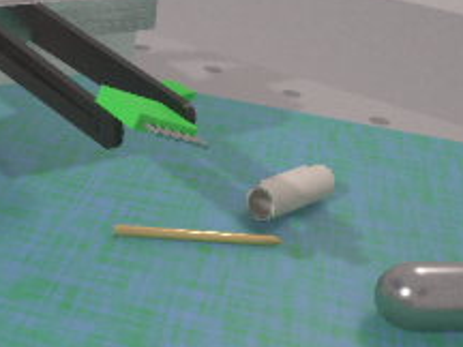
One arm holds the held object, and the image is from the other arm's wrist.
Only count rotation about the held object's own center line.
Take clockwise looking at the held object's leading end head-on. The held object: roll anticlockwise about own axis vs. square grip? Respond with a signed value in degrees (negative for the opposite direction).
-21
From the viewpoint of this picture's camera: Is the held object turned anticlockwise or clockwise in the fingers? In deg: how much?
21° clockwise
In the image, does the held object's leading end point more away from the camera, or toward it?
Toward
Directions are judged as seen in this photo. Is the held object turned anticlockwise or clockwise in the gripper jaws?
Clockwise
